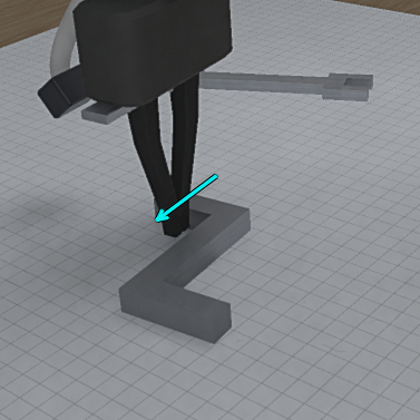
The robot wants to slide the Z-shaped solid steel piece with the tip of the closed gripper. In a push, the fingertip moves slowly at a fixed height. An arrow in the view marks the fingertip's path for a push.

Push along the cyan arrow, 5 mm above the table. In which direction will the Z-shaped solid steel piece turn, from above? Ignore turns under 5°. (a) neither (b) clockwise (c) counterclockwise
c

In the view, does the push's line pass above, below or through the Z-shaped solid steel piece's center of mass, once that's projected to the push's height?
Above it

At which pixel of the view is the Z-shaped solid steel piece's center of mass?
(189, 257)

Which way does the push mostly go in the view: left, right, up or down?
left

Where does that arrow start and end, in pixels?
From (215, 176) to (157, 219)
